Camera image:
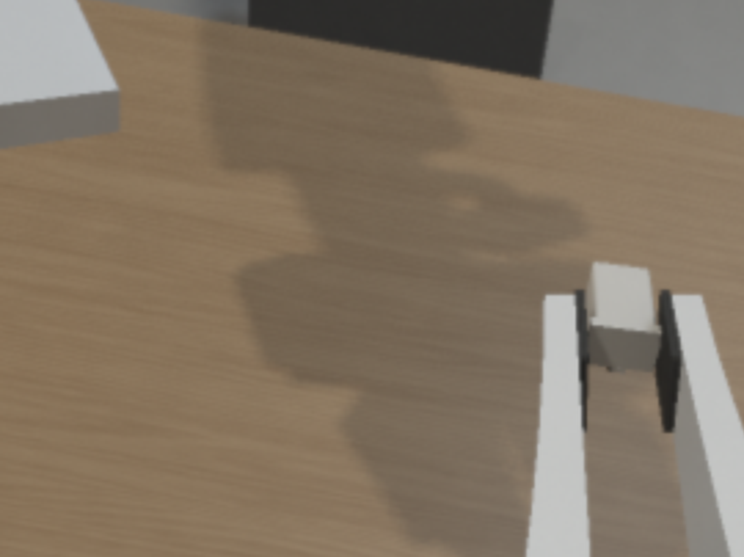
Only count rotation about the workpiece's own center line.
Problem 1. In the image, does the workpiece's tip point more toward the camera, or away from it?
away
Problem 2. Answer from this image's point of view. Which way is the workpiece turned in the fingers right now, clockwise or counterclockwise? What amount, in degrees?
clockwise, 8°
